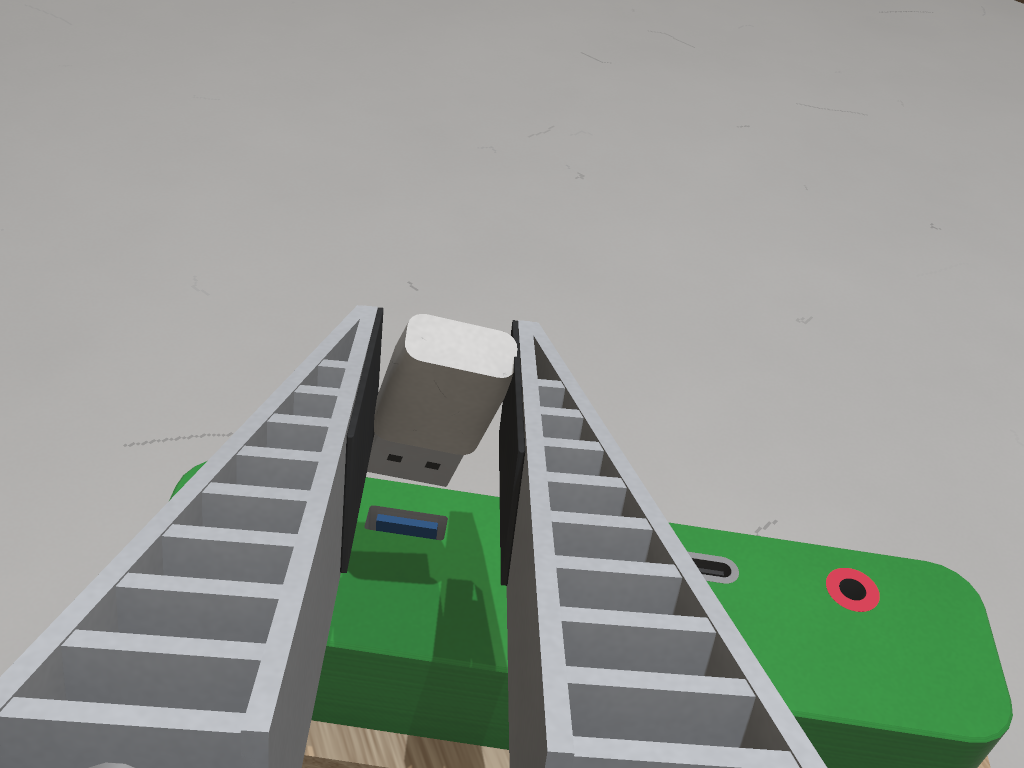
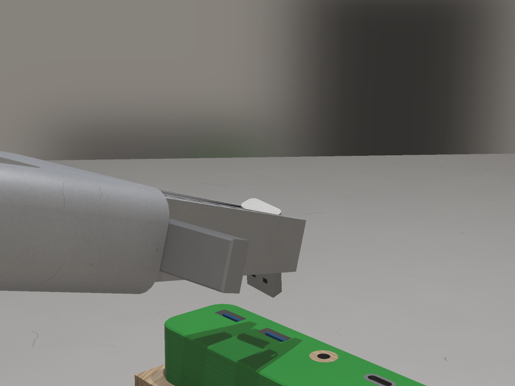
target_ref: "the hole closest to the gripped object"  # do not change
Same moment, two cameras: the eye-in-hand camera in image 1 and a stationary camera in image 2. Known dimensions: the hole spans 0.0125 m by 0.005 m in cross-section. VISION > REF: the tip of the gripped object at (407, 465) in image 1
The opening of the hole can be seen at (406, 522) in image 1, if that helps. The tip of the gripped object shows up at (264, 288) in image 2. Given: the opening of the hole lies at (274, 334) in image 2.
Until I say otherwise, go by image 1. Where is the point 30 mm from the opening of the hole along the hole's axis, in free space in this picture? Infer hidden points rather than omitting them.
(416, 380)

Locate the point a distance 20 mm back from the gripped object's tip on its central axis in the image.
(439, 395)

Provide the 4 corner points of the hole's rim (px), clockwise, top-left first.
(370, 504), (448, 516), (443, 540), (363, 528)

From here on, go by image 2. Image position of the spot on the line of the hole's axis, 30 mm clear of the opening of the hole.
(275, 251)

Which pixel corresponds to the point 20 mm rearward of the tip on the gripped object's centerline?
(262, 239)

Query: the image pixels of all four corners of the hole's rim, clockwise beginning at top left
(256, 331), (267, 327), (292, 338), (281, 342)

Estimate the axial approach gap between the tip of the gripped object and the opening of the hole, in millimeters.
18.2

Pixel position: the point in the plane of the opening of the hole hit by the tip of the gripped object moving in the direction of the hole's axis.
(263, 338)

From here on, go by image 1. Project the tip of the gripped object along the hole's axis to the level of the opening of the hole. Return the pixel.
(401, 547)

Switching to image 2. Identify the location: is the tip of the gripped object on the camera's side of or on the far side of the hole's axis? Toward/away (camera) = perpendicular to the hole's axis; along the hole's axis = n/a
Camera's side

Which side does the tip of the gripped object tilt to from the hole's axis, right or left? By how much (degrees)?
2° right

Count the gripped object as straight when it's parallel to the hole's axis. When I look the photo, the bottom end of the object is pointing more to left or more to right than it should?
right

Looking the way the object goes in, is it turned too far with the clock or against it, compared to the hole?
Against it

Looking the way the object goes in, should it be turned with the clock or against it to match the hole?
With it

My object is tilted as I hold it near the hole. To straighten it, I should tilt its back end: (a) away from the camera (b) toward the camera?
a

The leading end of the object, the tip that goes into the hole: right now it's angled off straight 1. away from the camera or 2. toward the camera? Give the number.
1

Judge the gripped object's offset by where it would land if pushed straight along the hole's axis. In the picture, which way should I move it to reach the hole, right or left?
right

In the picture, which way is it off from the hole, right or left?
left
